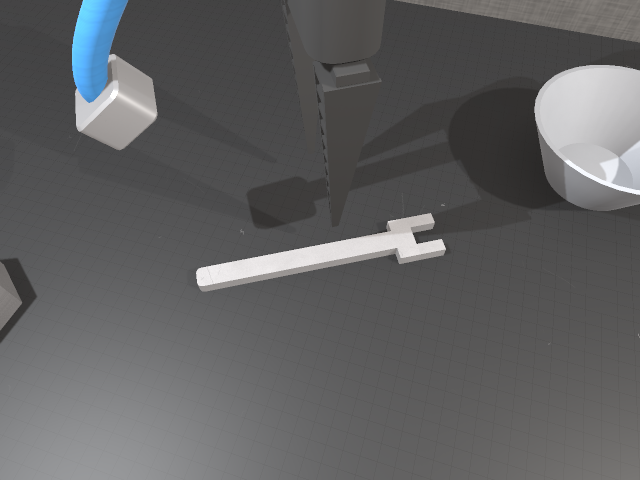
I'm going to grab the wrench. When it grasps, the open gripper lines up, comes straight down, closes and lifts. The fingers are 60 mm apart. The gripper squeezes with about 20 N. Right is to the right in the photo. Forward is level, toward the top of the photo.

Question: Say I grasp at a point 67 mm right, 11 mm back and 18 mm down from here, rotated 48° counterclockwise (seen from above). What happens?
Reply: The fingers miss it, and close on air.
